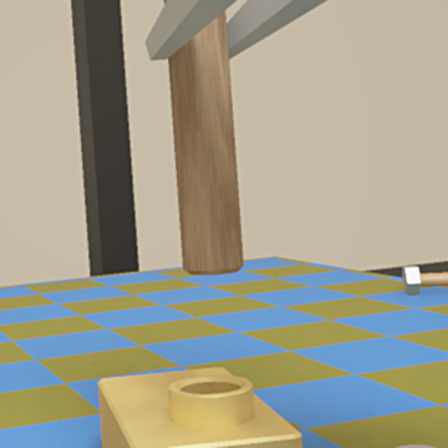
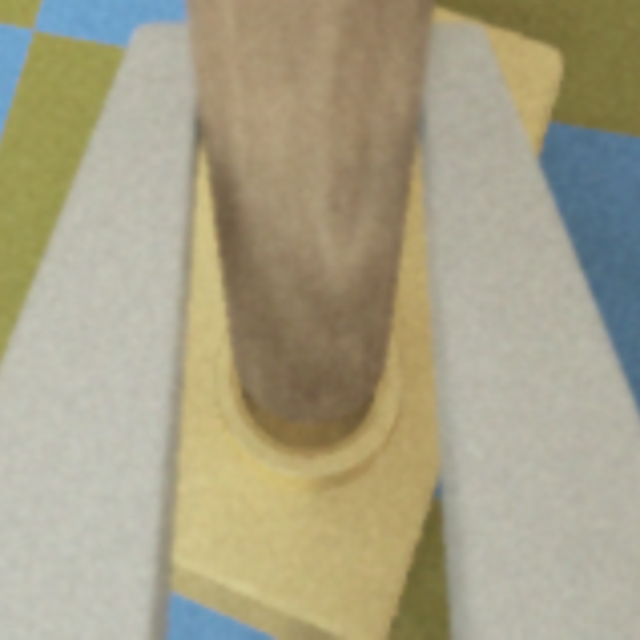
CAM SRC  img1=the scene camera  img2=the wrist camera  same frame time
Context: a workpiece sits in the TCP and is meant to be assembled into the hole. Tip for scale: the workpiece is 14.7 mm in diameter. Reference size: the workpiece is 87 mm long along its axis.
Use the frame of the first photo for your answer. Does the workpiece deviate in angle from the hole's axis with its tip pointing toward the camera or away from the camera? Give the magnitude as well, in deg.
0°
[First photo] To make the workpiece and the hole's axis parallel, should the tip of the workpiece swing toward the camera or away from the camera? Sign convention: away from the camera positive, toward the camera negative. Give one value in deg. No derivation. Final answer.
0
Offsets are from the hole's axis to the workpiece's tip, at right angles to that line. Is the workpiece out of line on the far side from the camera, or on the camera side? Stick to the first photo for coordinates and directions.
On the camera side, 4 mm.
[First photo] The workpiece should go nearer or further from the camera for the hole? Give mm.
Further, 4 mm.
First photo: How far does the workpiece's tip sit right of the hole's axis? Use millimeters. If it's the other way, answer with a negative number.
3
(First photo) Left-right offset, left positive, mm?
-3 mm
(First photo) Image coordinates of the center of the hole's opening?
x=210, y=384
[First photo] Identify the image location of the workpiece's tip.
x=213, y=271
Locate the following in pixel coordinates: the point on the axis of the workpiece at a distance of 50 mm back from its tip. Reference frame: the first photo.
x=198, y=64
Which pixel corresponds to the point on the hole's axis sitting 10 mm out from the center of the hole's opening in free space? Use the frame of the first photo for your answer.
x=207, y=343
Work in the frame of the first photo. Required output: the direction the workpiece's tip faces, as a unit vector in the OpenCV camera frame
[0.07, 1.00, -0.01]
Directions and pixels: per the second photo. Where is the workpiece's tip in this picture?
x=309, y=343
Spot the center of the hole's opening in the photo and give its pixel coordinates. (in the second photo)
x=308, y=372
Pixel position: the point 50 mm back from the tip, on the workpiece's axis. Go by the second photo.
x=309, y=132
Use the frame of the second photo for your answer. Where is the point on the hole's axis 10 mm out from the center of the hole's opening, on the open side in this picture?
x=308, y=345
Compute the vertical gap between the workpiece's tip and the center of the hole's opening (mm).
28 mm
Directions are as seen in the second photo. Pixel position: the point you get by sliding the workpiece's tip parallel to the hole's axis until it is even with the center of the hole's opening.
x=309, y=419
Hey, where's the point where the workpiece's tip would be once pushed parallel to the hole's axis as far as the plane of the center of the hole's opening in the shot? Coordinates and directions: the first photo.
x=221, y=388
